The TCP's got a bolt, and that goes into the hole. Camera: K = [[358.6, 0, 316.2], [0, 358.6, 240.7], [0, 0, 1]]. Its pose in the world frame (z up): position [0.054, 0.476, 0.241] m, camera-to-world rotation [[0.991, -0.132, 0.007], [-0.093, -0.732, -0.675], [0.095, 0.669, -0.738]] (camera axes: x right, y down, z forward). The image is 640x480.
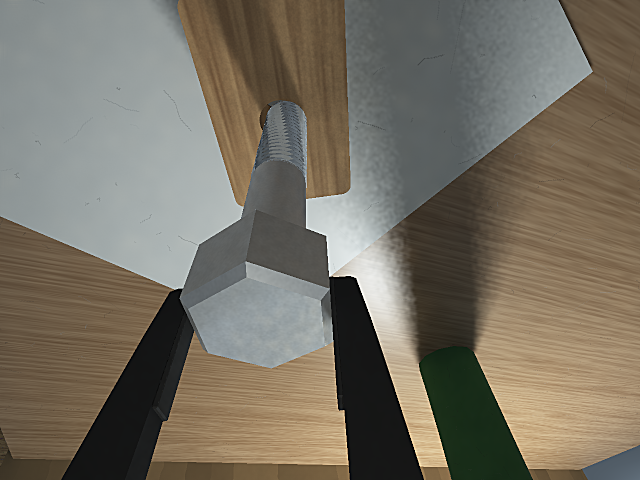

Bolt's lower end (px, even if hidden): [286, 120]
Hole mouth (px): [280, 121]
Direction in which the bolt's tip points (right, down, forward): [-0.02, -0.63, 0.78]
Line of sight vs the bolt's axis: 21°
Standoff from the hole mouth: 1.0 mm
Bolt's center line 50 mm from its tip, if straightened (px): [290, 176]
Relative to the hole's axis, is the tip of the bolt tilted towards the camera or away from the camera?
Away
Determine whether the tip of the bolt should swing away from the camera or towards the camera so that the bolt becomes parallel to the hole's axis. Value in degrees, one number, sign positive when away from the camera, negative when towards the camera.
-3
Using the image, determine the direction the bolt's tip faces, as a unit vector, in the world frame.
[0.07, -0.06, -1.00]
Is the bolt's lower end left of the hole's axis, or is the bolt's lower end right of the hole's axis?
Right
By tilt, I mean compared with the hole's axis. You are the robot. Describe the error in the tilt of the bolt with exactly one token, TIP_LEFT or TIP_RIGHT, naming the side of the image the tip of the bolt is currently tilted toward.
TIP_RIGHT
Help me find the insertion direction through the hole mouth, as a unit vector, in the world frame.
[0.00, 0.00, -1.00]
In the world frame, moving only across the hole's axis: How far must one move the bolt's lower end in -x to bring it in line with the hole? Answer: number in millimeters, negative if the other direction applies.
2.7
